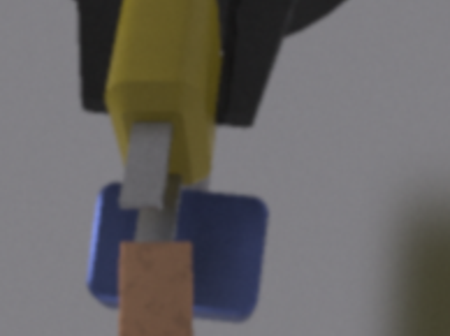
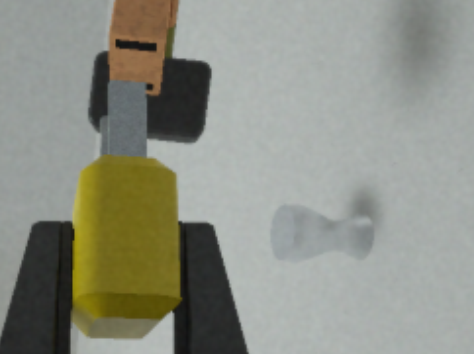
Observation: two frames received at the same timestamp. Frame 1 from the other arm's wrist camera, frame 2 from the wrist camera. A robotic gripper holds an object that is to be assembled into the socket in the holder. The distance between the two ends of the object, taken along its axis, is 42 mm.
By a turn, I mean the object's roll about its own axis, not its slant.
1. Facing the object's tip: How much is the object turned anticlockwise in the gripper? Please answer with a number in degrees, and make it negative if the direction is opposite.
8

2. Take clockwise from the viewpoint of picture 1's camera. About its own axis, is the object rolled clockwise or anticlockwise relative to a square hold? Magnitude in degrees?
anticlockwise, 8 degrees

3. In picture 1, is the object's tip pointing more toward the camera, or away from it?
toward

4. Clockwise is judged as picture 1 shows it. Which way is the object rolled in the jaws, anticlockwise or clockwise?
anticlockwise
